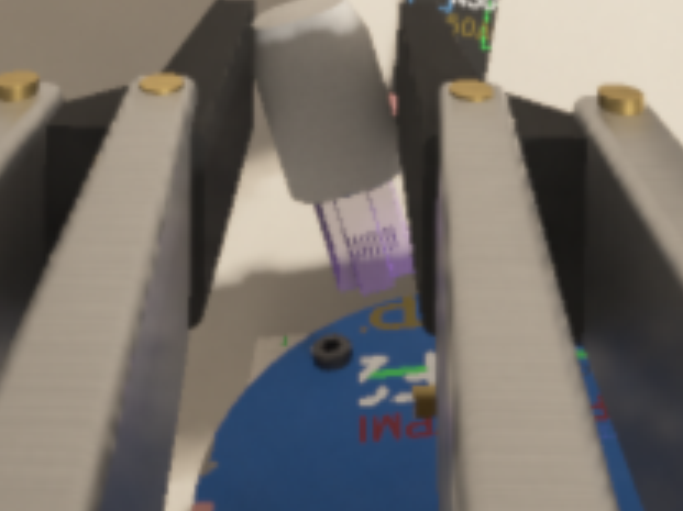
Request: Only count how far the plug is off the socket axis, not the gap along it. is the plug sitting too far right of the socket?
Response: no
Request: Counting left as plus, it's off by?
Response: 8.7 mm
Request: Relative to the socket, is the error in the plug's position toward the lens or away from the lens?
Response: Toward the lens
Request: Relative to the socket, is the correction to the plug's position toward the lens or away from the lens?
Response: Away from the lens
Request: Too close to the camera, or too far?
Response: Too close.
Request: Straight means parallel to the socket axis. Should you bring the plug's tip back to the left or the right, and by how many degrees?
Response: The left, 9°
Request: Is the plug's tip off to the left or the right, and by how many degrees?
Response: The right, 9°
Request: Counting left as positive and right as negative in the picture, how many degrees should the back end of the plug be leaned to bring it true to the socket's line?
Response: -9°
